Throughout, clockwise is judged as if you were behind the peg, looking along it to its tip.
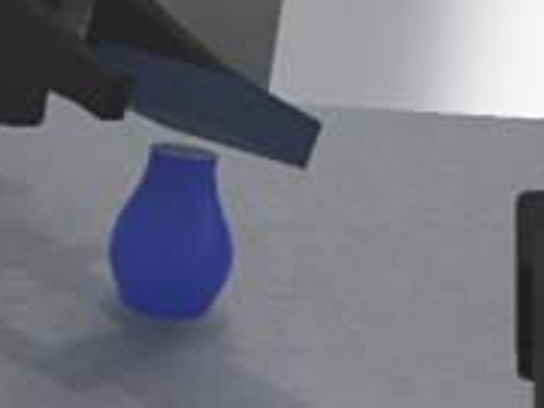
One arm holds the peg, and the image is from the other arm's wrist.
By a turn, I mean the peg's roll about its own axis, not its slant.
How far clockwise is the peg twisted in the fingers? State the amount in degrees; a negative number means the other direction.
-19

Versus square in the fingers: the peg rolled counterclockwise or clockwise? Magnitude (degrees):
counterclockwise, 19°

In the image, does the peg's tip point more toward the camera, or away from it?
toward
